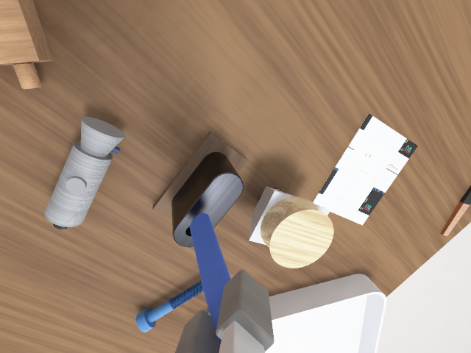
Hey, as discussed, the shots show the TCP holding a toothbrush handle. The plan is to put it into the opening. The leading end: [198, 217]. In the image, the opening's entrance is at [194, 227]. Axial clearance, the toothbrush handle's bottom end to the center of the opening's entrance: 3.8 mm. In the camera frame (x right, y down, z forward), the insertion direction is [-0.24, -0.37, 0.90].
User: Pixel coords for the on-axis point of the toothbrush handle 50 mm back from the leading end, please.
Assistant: [219, 292]
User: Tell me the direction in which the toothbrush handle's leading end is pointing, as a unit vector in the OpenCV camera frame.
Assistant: [-0.28, -0.40, 0.87]
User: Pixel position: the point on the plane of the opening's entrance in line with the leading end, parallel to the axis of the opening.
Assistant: [197, 214]
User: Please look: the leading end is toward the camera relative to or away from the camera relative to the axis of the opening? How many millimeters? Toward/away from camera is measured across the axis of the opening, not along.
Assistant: Toward, 7.7 mm
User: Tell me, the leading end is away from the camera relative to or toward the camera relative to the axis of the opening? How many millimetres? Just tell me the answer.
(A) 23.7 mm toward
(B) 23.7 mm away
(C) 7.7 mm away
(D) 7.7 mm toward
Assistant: D
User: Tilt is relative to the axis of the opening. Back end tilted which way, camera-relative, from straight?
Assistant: Away from the camera.
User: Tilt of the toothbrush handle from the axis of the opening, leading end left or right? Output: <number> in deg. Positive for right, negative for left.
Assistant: -2.3
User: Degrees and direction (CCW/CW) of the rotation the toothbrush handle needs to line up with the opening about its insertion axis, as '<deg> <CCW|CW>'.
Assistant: 11.0 CCW
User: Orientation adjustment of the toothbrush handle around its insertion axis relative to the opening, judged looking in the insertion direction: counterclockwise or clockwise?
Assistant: counterclockwise
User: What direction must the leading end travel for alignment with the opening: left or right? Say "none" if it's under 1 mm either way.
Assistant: Left
